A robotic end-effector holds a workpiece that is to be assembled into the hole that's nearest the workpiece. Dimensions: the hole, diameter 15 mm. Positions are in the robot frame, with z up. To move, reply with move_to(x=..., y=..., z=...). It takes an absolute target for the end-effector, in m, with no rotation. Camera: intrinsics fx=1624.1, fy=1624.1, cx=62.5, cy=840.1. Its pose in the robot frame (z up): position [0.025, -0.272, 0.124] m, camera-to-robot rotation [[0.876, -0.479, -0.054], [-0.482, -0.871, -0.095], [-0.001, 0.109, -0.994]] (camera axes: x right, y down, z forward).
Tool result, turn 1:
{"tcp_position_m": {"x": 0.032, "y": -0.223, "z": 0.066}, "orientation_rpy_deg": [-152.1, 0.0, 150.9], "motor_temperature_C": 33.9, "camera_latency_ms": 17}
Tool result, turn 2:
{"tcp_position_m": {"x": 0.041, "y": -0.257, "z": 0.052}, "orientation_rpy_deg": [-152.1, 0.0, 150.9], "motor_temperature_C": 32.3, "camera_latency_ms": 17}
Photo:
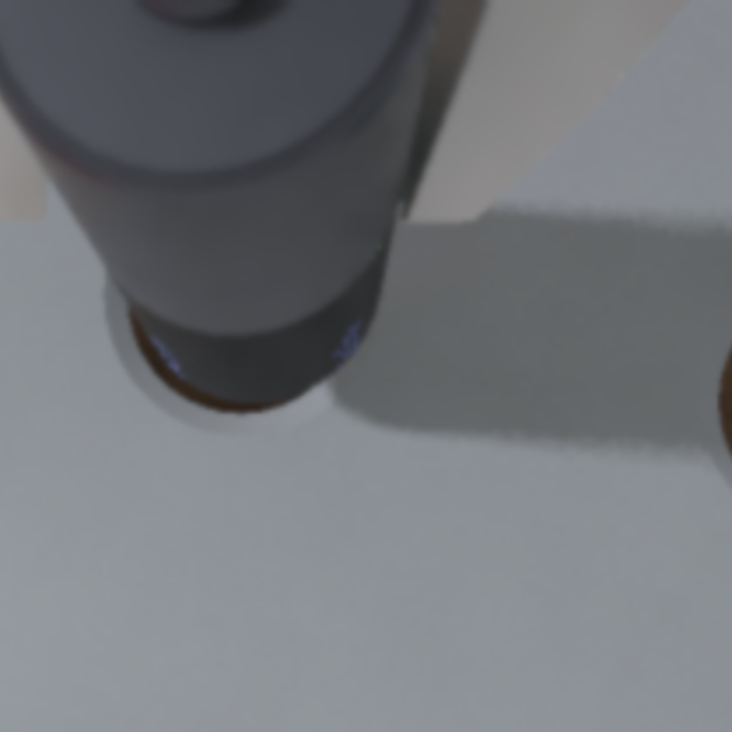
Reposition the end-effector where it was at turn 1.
move_to(x=0.032, y=-0.223, z=0.066)
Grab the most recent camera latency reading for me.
17 ms
